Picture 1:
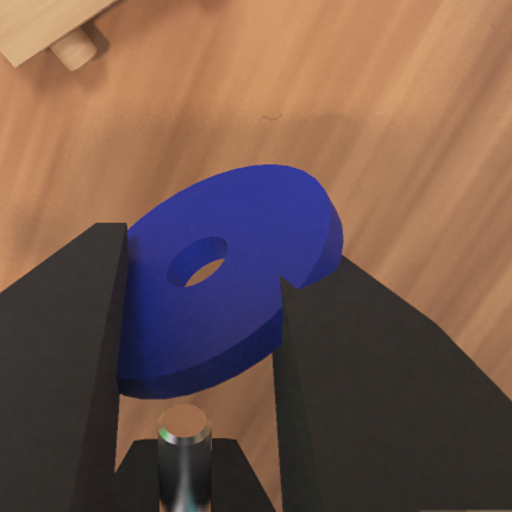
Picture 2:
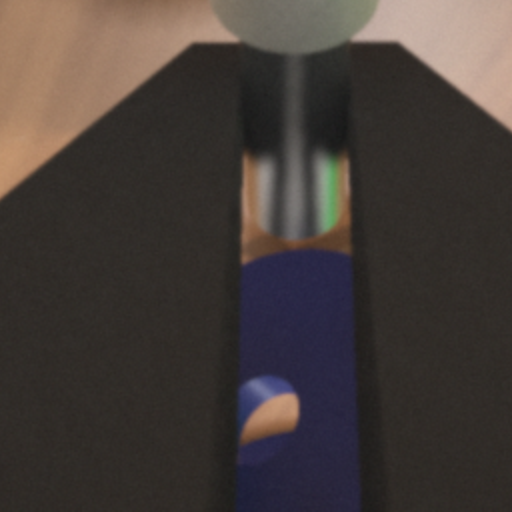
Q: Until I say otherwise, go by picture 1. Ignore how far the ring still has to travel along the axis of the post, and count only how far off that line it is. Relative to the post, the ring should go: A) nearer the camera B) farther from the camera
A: B

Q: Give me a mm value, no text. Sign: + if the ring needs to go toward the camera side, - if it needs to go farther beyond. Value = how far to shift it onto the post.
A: -4

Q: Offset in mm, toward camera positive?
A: 4 mm

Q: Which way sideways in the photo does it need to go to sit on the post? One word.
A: left

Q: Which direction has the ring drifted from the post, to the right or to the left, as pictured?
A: It has drifted to the right.

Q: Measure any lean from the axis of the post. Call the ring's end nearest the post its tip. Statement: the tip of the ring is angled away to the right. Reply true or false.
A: true
